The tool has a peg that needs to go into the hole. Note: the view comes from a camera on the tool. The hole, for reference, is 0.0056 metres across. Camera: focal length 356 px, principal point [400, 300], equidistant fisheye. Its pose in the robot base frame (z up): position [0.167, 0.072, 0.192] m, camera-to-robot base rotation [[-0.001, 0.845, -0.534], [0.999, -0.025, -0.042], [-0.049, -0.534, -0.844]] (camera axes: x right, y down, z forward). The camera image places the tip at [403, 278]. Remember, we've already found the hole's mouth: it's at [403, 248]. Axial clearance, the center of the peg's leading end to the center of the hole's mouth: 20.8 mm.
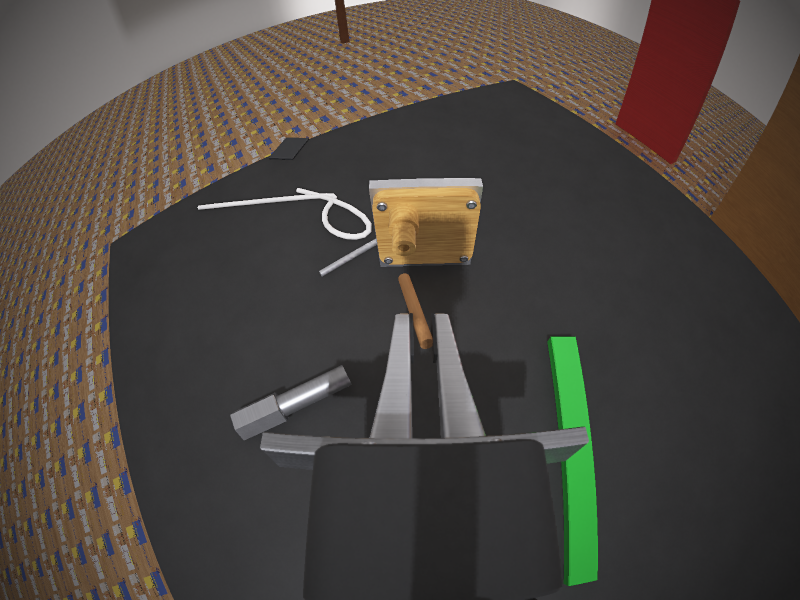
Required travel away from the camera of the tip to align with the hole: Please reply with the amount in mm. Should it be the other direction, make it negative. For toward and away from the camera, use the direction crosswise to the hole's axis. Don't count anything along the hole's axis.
+3.2

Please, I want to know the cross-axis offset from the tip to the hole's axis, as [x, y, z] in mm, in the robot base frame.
[0.0, 0.0, -3.2]

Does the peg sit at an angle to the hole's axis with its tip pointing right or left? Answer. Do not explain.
left

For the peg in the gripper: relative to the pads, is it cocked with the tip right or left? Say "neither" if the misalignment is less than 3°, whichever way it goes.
left

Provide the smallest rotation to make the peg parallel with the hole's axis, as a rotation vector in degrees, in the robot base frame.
[0, 17, -13]

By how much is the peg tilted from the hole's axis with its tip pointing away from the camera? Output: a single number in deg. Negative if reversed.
+18

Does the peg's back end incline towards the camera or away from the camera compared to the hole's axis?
towards
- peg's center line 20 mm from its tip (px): [413, 306]
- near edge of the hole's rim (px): [403, 244]
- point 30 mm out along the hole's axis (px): [404, 298]
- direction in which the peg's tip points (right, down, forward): [-0.20, -0.63, 0.75]
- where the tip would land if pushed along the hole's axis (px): [403, 244]
